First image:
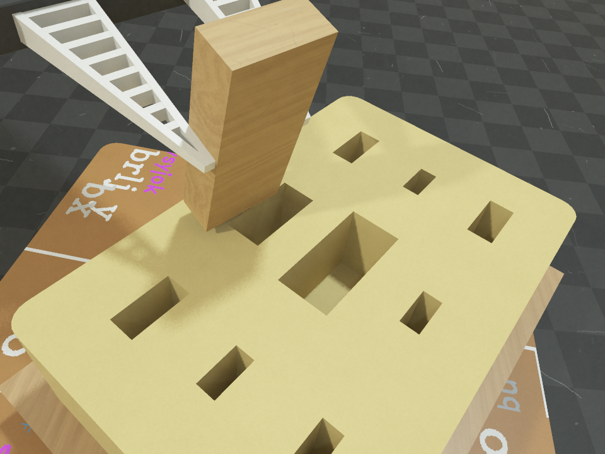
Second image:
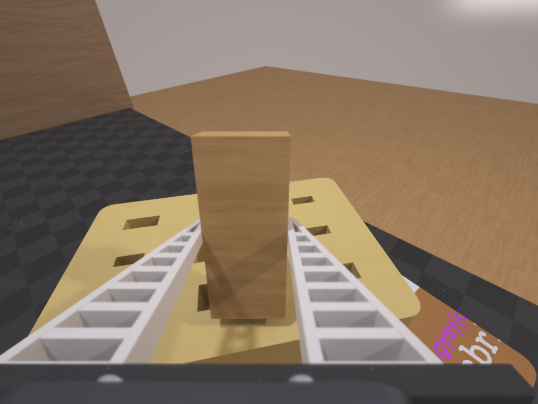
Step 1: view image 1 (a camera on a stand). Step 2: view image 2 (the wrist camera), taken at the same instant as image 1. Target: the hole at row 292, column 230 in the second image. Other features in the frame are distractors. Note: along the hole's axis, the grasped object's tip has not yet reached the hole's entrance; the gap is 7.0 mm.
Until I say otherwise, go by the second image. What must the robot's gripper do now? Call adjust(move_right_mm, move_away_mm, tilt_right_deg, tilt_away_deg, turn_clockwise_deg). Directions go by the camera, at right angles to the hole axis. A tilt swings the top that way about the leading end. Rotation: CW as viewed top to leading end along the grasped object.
adjust(-9.6, 16.7, -6, -15, -10)

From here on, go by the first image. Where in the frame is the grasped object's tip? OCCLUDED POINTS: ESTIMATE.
(231, 197)

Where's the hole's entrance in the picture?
(272, 212)

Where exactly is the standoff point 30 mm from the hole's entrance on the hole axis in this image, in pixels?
(275, 163)

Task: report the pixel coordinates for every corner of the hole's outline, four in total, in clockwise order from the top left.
(228, 224), (284, 182), (313, 200), (257, 245)

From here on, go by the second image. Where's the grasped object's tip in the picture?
(249, 306)

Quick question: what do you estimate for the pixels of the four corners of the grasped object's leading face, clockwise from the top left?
(217, 294), (283, 294), (285, 318), (211, 318)

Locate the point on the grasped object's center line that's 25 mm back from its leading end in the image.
(248, 269)

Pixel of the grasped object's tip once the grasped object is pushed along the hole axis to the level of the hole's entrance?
(250, 312)

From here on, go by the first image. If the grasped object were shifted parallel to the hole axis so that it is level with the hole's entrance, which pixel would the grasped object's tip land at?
(232, 207)

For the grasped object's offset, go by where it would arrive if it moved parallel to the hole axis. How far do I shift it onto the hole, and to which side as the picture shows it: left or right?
19.1 mm to the right

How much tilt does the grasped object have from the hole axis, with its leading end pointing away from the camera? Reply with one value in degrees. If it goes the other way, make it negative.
14
